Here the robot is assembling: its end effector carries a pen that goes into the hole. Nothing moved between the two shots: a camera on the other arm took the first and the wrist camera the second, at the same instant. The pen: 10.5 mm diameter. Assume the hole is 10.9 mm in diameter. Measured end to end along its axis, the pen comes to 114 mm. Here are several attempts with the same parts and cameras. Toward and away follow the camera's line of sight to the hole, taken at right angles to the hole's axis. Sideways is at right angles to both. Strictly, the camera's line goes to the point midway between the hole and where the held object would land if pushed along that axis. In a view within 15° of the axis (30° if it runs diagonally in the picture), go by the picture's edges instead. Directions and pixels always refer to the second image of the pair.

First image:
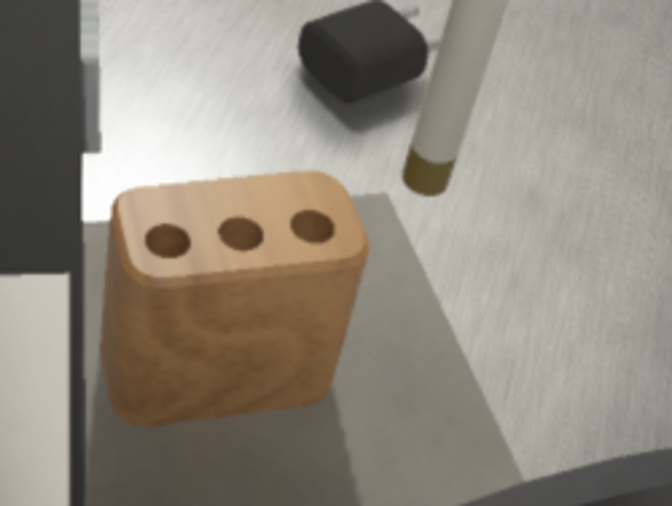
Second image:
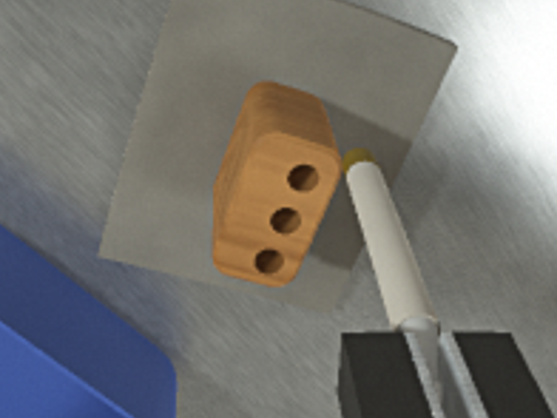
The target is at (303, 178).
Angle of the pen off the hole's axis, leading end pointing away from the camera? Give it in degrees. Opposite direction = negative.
0
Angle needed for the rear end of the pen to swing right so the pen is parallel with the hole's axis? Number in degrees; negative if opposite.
0

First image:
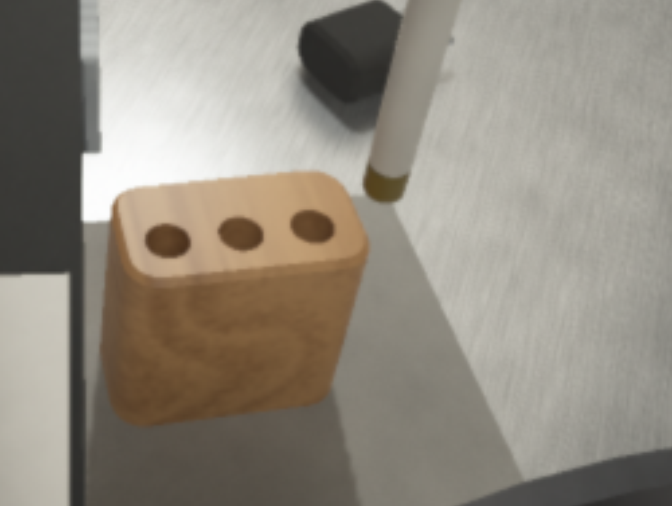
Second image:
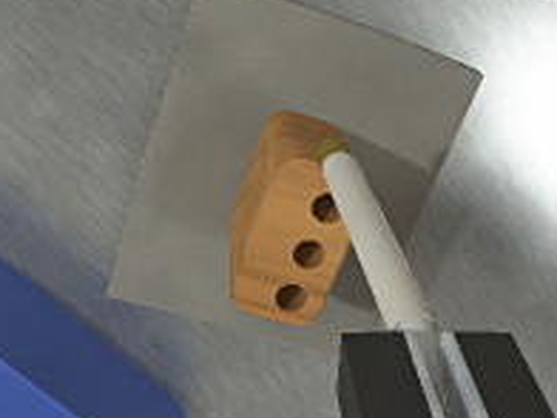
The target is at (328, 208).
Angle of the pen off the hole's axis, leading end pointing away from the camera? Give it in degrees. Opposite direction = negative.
-8
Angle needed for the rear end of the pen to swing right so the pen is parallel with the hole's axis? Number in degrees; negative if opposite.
-3

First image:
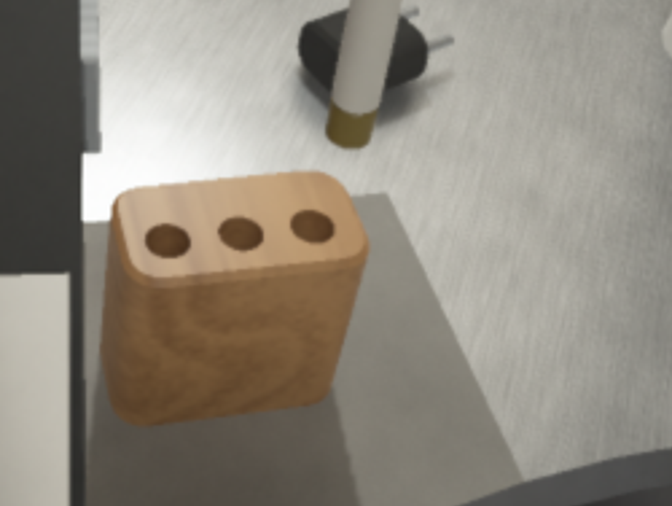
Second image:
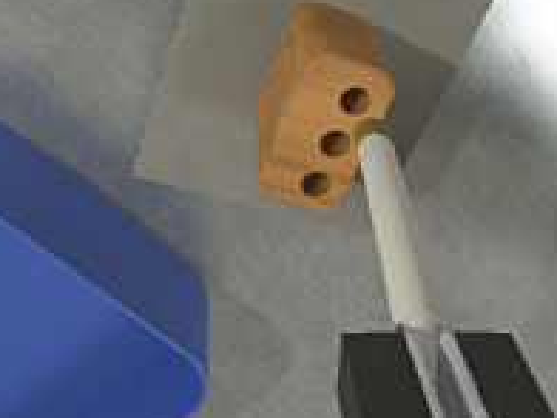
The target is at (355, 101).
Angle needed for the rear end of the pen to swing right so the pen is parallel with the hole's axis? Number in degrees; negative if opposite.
2

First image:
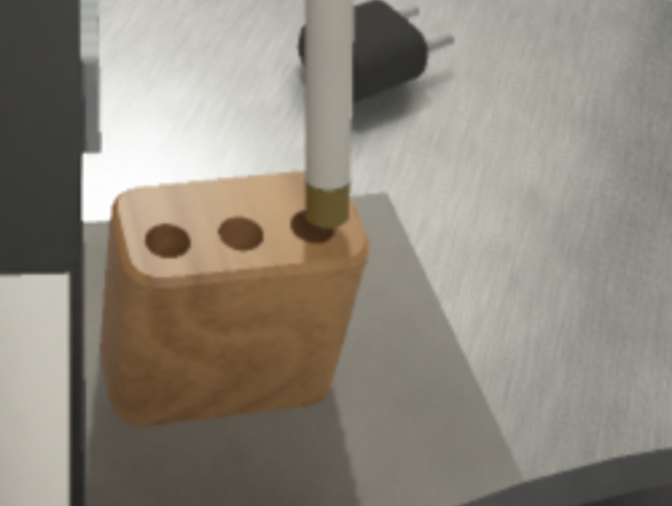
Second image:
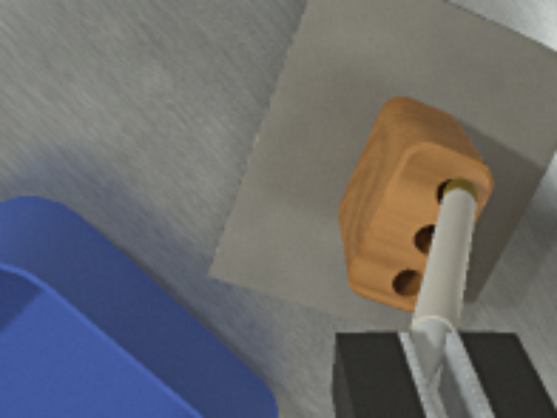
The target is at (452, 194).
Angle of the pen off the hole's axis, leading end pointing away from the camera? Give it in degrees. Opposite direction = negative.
8
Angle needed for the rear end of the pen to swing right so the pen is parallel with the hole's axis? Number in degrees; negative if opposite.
13

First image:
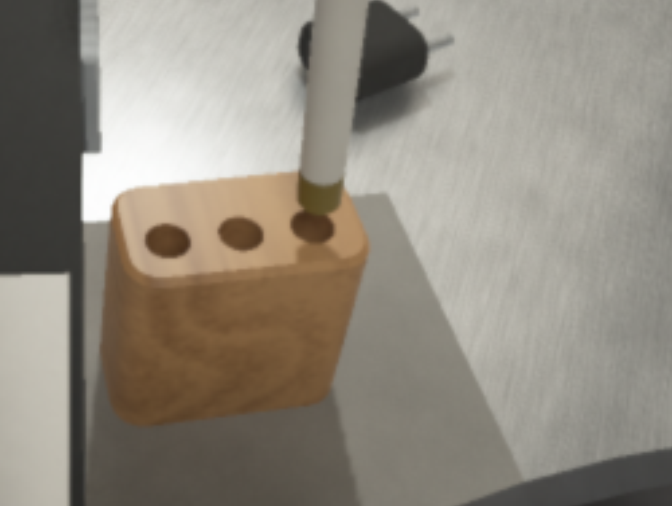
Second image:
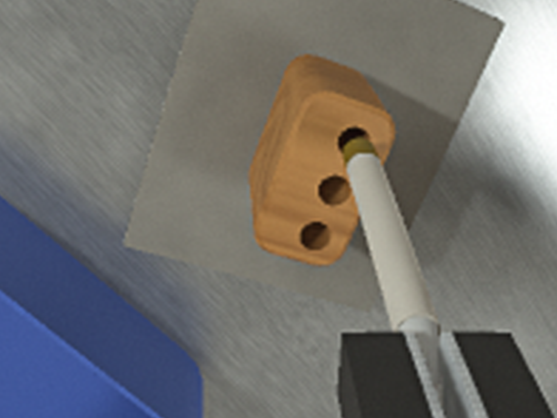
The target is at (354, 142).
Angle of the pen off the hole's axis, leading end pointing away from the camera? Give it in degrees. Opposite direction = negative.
-6
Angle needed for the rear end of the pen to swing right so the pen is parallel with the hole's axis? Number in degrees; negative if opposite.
3

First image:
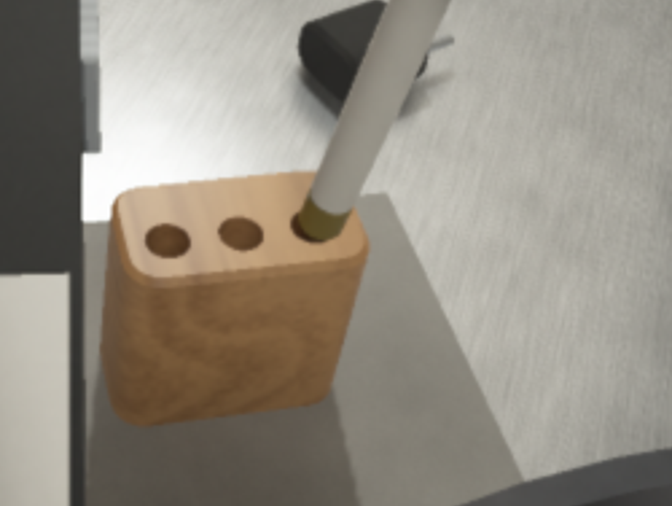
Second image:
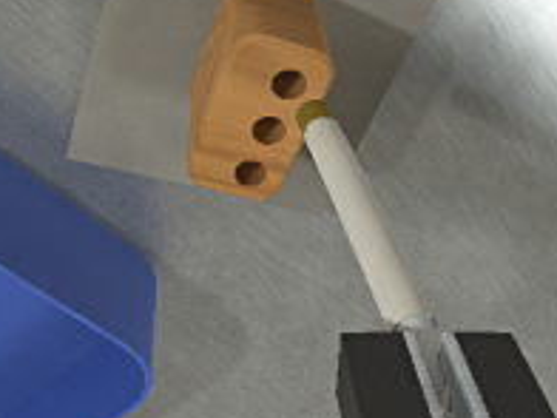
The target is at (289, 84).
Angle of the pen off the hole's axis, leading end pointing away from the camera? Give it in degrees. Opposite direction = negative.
-2
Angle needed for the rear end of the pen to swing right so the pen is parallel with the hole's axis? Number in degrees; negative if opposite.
-9
